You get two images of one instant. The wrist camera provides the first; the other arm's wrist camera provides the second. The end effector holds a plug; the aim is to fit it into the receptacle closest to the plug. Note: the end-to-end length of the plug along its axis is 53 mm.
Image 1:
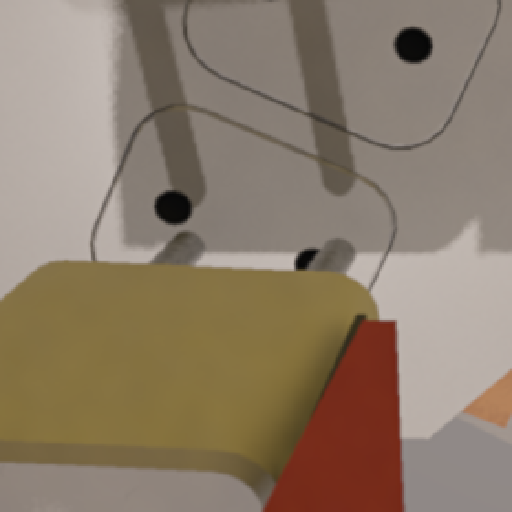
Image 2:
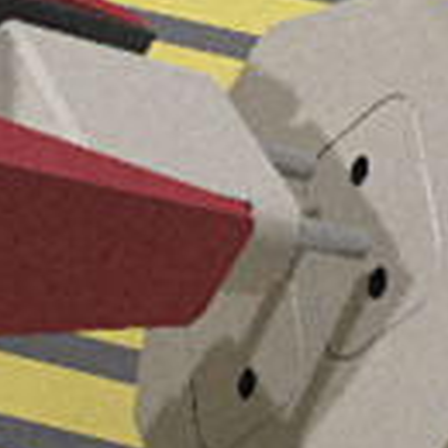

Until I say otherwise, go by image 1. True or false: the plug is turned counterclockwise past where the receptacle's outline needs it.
True
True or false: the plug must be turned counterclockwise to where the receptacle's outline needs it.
False
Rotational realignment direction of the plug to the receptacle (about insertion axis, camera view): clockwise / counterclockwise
clockwise
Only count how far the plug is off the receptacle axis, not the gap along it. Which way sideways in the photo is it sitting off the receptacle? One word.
right
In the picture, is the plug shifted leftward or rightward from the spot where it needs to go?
It's shifted rightward.
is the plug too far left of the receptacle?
no
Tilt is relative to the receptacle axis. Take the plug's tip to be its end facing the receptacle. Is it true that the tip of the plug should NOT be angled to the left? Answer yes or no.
no
